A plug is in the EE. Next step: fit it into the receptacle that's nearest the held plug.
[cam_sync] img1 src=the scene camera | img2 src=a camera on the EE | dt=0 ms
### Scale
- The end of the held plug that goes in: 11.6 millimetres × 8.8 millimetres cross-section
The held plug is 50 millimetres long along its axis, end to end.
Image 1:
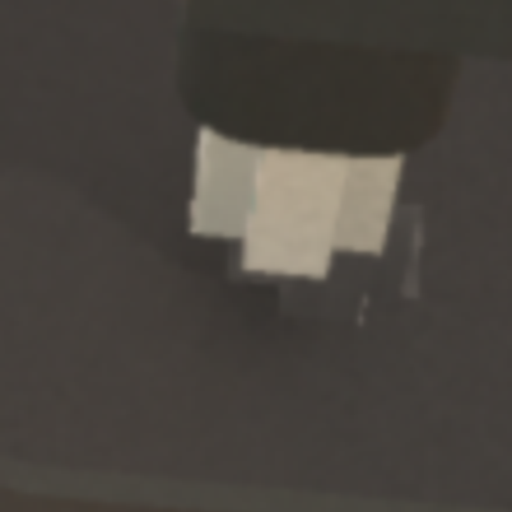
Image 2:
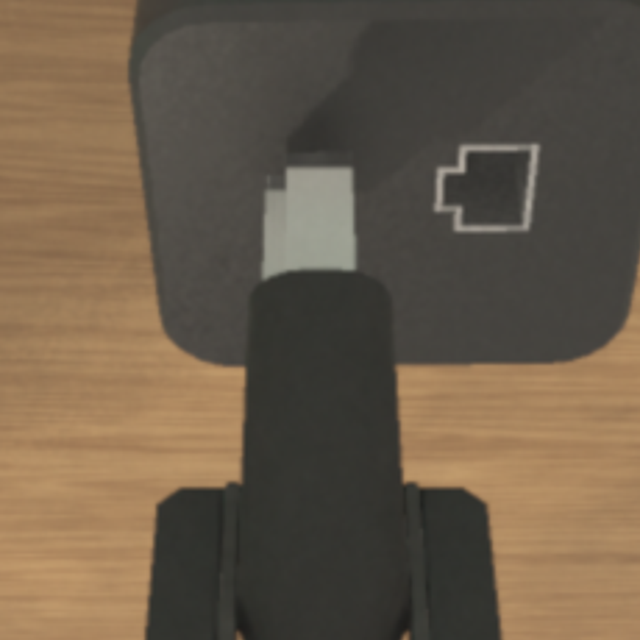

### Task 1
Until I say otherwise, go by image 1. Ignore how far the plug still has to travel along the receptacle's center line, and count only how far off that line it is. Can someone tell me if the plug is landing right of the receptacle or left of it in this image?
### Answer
It's landing left of it.
